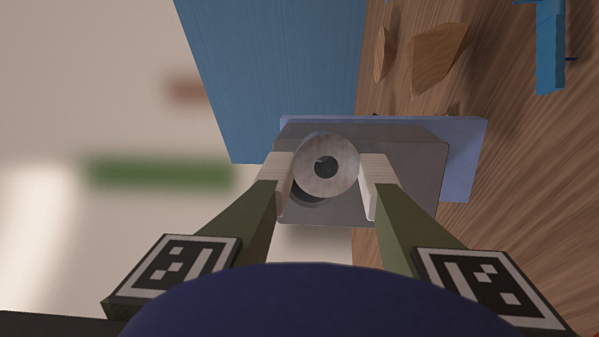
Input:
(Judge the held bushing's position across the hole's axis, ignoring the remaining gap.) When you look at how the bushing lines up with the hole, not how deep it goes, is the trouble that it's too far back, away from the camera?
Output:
No

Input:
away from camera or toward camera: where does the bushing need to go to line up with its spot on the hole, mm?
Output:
away from camera, 19 mm

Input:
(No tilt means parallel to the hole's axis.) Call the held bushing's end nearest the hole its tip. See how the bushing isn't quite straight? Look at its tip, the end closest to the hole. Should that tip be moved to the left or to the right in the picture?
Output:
Right

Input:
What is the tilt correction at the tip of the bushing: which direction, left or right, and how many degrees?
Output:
Right, 8°

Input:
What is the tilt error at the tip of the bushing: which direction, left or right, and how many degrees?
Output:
Left, 8°

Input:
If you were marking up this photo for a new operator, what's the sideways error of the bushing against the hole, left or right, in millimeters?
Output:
Right, 3 mm
